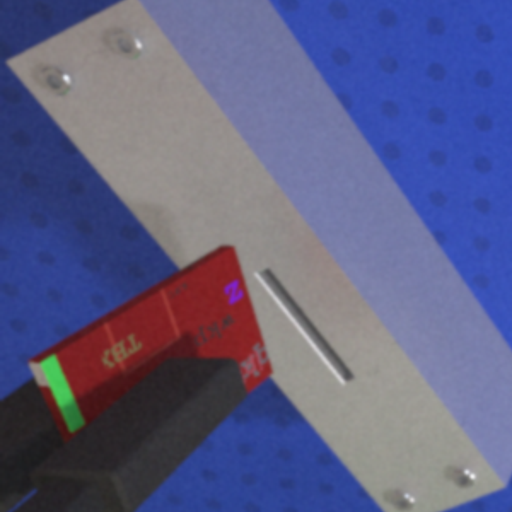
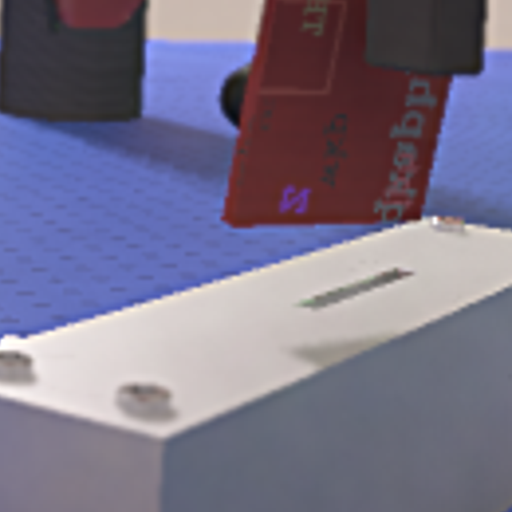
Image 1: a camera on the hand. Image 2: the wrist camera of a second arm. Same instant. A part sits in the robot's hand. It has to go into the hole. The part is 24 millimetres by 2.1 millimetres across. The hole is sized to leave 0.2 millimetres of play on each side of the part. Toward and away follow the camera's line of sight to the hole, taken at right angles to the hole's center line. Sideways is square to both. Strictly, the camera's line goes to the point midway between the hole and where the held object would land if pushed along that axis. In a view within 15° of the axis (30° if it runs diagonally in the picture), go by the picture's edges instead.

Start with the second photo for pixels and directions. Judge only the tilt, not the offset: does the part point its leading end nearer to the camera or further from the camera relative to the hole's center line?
Further
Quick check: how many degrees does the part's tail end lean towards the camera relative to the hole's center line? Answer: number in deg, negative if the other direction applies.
7
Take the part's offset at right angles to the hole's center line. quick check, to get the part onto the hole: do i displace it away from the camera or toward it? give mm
away from the camera, 7.6 mm
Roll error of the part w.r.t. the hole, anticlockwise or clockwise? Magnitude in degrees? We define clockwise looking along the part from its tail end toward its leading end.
Clockwise, 25°
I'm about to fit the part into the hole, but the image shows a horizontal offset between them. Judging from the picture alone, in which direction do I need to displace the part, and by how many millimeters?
Right, 4.3 mm.
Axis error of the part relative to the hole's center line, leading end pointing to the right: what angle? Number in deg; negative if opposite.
-8
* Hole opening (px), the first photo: (306, 327)
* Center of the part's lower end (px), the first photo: (249, 310)
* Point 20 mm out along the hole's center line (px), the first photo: (239, 395)
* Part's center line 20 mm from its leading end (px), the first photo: (146, 383)
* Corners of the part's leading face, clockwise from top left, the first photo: (223, 243), (235, 245), (274, 371), (263, 370)
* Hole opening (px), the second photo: (360, 287)
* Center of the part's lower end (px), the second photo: (324, 222)
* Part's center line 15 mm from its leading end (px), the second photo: (354, 79)
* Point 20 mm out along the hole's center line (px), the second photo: (374, 100)
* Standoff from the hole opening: 8.1 mm
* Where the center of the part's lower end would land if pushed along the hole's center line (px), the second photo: (318, 300)
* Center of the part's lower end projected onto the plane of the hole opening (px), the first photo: (277, 286)
